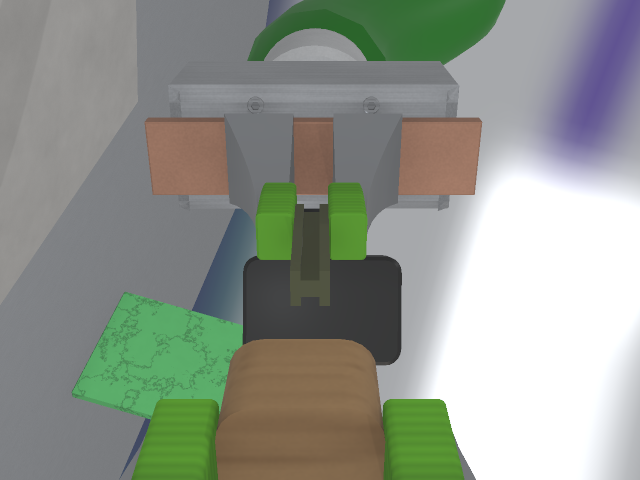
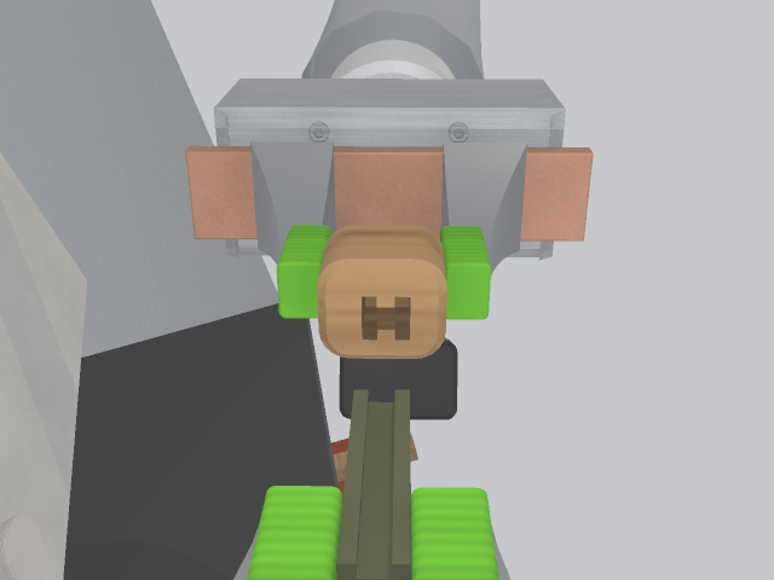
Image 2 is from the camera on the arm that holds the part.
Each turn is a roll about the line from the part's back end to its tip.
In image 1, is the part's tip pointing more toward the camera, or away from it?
toward
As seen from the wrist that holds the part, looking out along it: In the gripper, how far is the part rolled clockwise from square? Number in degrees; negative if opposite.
0
